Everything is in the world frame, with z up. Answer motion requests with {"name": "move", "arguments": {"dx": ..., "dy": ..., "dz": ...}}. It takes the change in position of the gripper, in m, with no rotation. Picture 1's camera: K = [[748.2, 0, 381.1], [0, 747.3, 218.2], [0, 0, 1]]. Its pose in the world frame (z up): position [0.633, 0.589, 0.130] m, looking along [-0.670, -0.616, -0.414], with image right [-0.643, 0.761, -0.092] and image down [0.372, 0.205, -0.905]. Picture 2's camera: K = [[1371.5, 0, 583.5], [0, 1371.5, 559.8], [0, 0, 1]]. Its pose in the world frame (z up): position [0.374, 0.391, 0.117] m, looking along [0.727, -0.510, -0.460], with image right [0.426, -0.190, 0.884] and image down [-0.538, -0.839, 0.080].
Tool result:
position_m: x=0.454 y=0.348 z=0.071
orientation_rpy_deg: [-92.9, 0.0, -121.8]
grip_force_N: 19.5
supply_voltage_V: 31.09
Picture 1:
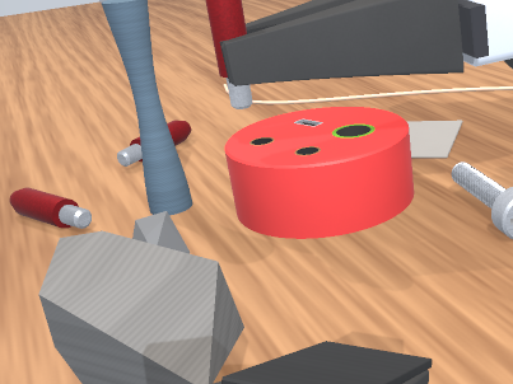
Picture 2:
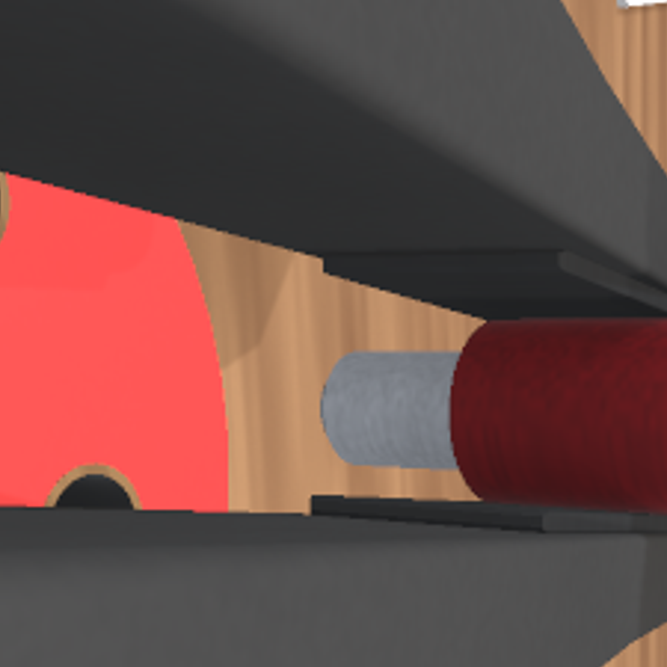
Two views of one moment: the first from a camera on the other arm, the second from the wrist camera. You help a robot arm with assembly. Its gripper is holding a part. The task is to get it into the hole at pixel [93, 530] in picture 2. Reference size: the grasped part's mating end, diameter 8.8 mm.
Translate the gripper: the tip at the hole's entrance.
{"name": "move", "arguments": {"dx": -0.012, "dy": -0.006, "dz": -0.019}}
